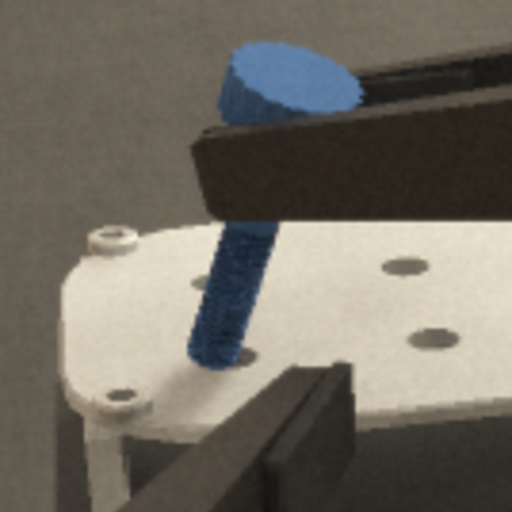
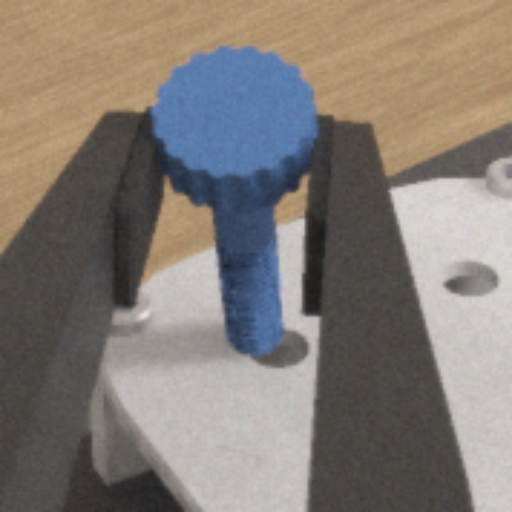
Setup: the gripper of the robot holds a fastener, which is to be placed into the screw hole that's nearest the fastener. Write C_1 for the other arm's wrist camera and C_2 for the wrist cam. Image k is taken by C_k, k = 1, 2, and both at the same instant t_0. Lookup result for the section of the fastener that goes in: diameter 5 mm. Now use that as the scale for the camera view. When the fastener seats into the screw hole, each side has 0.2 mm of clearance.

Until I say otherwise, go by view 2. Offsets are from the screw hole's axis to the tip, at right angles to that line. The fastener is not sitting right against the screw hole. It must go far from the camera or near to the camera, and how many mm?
Near to the camera, by 1 mm.
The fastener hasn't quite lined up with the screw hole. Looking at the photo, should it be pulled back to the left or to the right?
It should be pulled back to the right.
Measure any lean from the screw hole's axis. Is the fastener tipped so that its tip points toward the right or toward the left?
Its tip points toward the right.
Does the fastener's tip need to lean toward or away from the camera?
It needs to lean toward the camera.
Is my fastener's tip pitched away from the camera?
Yes.
